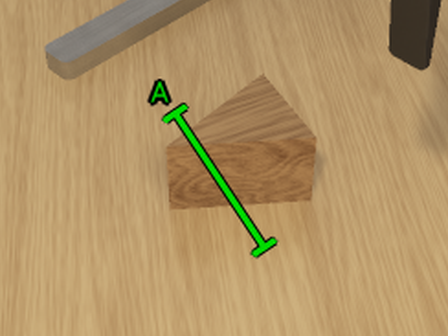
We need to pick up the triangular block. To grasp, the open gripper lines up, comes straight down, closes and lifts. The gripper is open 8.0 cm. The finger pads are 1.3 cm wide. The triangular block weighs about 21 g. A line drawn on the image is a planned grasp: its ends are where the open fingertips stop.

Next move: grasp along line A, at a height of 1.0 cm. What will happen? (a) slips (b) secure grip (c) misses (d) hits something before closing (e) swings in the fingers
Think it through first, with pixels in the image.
Open fingertips: [175, 113] and [264, 247]
Way in: clear.
The fingers overlap it by 2.4 cm from their tips.
Width at the pads: 2.0 cm
Once gripped, the pads press on it about 20° from head-on.
Weight: about 21 g
Center of mass: [248, 150], 1.4 cm horizontally from the middle of where it's gripped
The pads can hold that.
Answer: b
